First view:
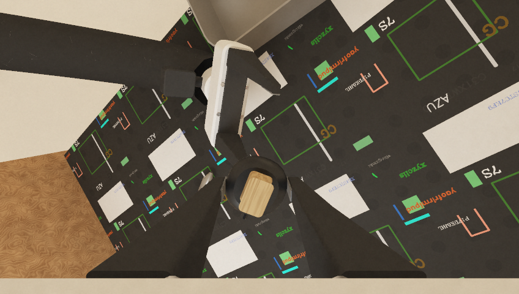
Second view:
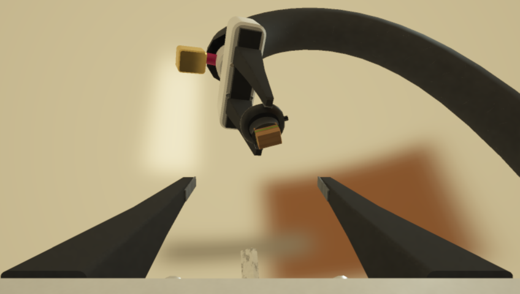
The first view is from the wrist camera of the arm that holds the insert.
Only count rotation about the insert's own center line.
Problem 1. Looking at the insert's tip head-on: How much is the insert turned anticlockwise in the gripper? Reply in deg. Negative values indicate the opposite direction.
22
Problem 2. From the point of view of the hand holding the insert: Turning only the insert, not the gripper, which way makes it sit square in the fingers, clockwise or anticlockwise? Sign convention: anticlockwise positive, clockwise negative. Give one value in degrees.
22
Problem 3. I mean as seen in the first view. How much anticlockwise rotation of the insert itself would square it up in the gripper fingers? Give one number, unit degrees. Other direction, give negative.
22
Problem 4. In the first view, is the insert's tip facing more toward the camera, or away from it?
away
